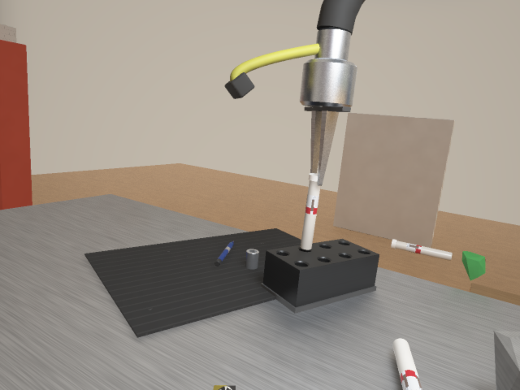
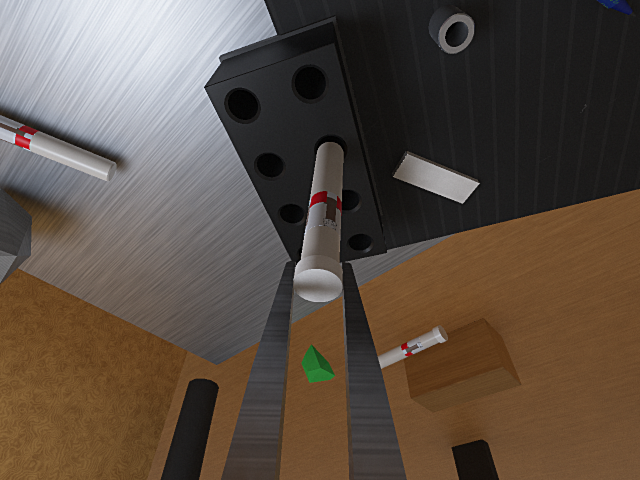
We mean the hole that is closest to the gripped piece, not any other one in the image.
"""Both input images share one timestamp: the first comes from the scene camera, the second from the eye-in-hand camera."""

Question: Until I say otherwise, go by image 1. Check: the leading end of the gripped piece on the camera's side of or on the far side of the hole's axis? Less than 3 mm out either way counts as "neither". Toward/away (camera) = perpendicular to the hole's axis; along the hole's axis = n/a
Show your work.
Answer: Image 1: leading end at x=305, y=248, hole at x=304, y=249
Image 2: leading end at x=330, y=153, hole at x=330, y=150
Let g be the gap along the axis, d the offset away from image 1's camera, and s the offset to the right in image 1
s ≈ 1.1 mm
In image 1 it looks 2.4 mm out along the axis: 0.94 g + 0.33 d = 2.4
In image 2 it looks -0.4 mm across the axis (right is positive): 0.88 d - 0.47 s = -0.4
Solving: g = 2.5 mm, d = 0.1 mm
So: neither
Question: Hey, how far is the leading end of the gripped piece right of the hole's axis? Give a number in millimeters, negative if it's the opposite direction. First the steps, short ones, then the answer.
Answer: Leading end at x=305, y=248, hole at x=304, y=249
Gap along the axis ≈ 2.4 mm
Pushed straight in, it lands at x=305, y=249
Its miss has a component of 0.7 px right
Scale that way ≈ 0.65 px/mm
Offset = 0.7 / 0.65 = 1.1 mm
So: 1.1
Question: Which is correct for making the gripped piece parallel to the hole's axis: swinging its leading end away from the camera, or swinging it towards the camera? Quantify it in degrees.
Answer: Towards, 3 degrees
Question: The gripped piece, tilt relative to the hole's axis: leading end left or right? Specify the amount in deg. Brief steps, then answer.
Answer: Leading end at x=305, y=248
50 mm back along its center line: x=310, y=217
If it were straight, that would be at x=309, y=216
The difference has a component of 0.7 px right
At about 0.67 px/mm, that's 0.7 / 0.67 = 1.0 mm
Its back end leans asin(1.0 / 50) = 1° that way, so its leading end points left
So: Left, 1 degree
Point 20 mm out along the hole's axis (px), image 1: x=306, y=237
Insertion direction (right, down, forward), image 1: [-0.09, 0.98, 0.20]
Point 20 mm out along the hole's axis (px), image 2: x=331, y=165
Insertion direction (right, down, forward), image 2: [0.01, -0.68, 0.74]
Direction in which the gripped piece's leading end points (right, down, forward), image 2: [0.07, -0.67, 0.74]
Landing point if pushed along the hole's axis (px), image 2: x=330, y=151
